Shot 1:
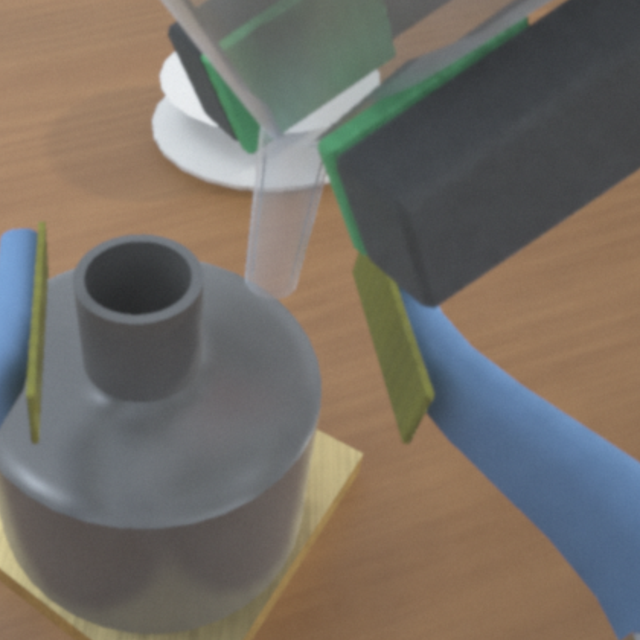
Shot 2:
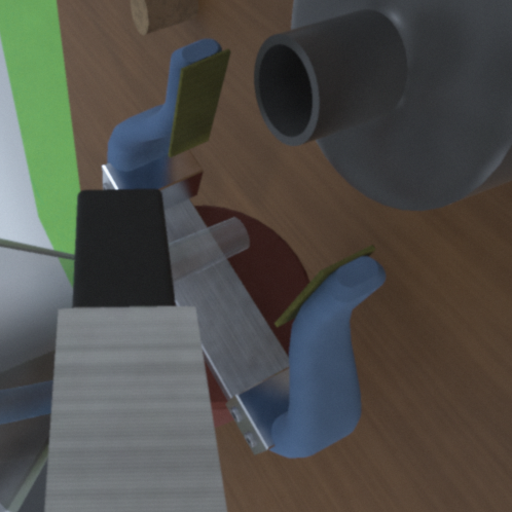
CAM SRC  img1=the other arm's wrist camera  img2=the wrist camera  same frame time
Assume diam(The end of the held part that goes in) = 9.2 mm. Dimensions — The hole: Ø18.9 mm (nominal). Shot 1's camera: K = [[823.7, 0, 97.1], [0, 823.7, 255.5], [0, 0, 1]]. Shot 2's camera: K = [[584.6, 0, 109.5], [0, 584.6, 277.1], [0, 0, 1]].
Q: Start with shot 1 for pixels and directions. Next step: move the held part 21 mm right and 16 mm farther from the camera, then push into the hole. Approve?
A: No. That move goes the wrong way. Swing the held part's tail end 3° left and 4° farther from the camera, pivoting on its tip. Shift the held part 21 mm left and 16 mm farther from the camera. Then slide it straight in.

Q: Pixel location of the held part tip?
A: (270, 280)

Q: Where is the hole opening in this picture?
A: (137, 276)

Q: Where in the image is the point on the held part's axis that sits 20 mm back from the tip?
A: (290, 173)

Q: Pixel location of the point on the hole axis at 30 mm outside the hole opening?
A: (129, 130)

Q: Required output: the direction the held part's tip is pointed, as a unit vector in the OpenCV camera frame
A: [0.02, 0.70, 0.71]

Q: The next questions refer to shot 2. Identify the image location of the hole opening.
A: (284, 91)

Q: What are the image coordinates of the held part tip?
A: (240, 232)

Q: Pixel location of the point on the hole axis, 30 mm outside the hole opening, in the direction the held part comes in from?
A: (152, 132)

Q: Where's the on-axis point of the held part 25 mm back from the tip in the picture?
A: (137, 278)

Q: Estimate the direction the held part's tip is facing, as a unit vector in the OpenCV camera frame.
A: [0.90, -0.40, 0.15]

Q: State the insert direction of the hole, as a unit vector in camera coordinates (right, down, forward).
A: [0.92, -0.33, 0.20]

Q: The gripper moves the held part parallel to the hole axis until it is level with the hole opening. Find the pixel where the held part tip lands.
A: (298, 211)

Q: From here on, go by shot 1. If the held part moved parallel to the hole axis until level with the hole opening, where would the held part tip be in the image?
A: (264, 349)

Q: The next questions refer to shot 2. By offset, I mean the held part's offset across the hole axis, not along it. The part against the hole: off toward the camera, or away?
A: away

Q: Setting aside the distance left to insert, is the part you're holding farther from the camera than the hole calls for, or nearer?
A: Farther

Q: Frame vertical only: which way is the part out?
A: Toward the bottom

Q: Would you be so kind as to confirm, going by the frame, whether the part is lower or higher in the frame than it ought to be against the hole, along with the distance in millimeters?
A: Lower, 25 mm
